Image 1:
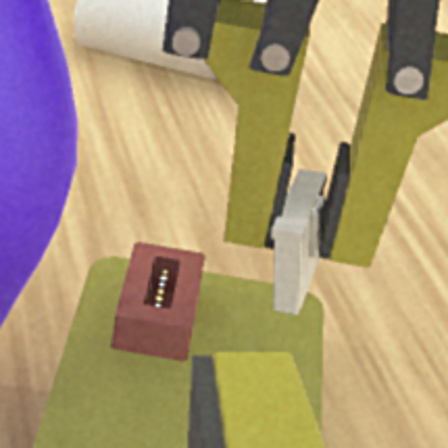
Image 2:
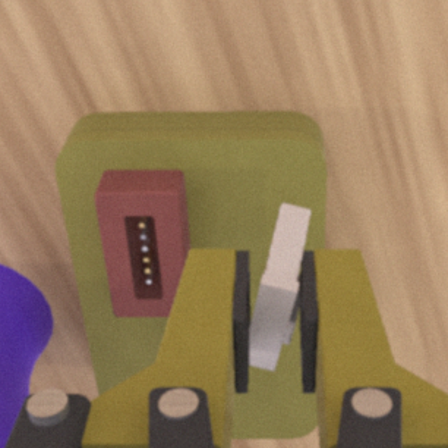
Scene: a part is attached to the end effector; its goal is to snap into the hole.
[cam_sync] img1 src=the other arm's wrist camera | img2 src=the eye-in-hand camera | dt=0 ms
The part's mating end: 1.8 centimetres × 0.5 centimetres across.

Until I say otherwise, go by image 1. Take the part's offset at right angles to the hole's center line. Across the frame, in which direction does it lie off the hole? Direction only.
right
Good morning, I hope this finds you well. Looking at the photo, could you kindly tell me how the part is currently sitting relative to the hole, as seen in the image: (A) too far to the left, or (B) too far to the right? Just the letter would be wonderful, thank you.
B
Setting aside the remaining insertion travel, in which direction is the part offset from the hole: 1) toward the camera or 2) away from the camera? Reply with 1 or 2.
2
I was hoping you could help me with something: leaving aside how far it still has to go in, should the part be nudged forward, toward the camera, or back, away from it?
forward
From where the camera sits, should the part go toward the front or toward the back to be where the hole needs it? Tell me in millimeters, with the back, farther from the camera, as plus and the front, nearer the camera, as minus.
-5.4 mm
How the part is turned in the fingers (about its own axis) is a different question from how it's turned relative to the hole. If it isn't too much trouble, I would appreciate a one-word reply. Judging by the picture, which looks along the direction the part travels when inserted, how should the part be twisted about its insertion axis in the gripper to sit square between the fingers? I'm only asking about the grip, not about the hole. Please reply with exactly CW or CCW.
CCW
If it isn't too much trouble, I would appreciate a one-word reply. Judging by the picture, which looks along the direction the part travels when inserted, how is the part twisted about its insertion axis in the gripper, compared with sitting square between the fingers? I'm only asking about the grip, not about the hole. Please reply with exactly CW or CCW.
CW
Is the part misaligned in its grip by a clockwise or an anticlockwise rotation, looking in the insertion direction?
Clockwise
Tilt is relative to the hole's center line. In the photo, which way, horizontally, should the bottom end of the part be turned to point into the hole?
Left
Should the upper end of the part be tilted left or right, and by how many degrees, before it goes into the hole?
Right, 9 degrees
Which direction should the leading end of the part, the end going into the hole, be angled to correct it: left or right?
left
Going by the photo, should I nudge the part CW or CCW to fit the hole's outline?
Nudge it 11° CCW.
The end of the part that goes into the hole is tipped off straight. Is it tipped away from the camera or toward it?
away
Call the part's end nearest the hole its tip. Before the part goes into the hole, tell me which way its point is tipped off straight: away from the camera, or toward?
Away
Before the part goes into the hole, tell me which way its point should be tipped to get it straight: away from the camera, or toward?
Toward
